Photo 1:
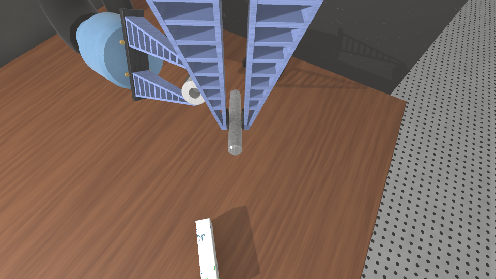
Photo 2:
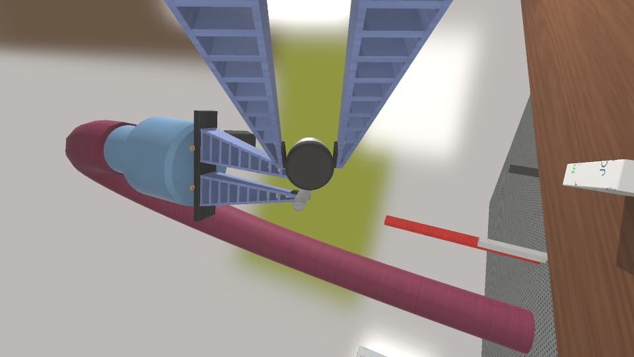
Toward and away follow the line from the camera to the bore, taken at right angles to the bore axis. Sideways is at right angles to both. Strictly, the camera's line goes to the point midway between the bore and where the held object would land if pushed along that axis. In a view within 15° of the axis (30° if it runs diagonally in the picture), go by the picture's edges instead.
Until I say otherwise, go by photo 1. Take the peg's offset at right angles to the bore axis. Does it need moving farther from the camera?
Yes.
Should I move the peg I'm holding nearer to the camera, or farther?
I should move it farther.
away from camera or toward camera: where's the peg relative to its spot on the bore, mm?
toward camera, 16 mm
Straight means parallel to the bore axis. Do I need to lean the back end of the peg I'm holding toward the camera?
Yes.
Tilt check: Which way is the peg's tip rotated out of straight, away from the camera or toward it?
The tip is rotated 6° toward the camera.
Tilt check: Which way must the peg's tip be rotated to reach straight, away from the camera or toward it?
The tip must be rotated 6° away from the camera.
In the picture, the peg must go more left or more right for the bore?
More left
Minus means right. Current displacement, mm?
-31 mm
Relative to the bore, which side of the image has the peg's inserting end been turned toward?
Left
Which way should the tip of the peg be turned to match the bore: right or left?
Right
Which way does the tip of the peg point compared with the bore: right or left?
Left
